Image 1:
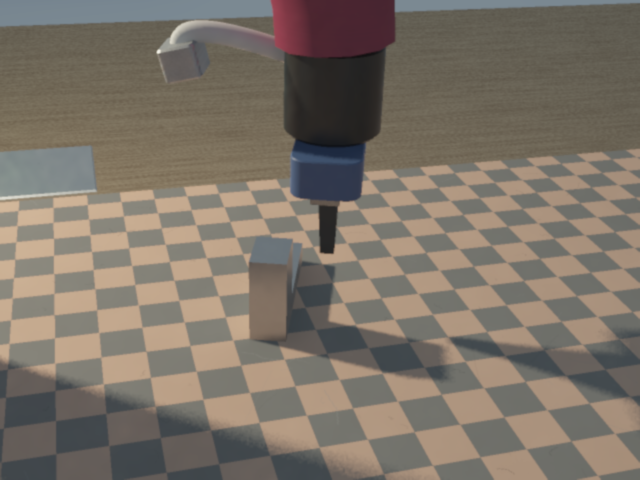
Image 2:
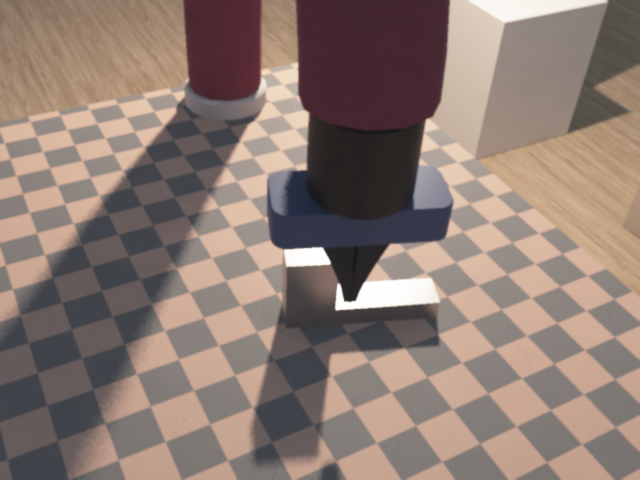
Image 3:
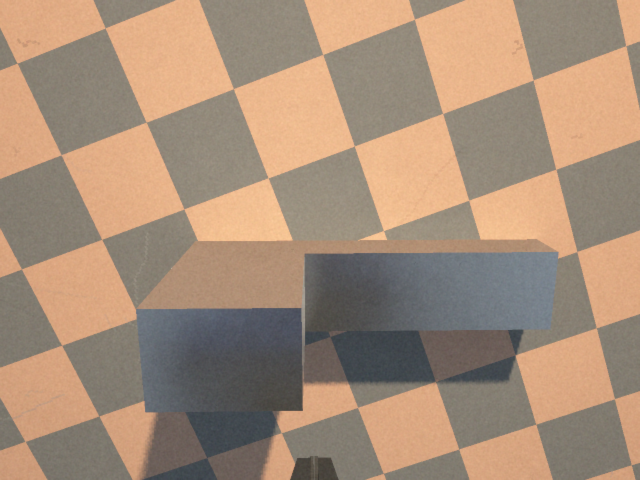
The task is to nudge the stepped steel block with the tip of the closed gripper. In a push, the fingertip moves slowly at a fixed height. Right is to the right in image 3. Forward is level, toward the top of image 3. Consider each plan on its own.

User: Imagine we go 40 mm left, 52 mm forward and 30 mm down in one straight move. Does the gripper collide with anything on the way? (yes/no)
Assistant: yes

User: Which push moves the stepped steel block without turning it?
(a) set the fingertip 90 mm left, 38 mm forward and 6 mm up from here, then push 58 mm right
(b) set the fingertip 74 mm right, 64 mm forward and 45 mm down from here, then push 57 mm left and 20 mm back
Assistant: (a)

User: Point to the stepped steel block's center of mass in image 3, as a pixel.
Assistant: [312, 300]
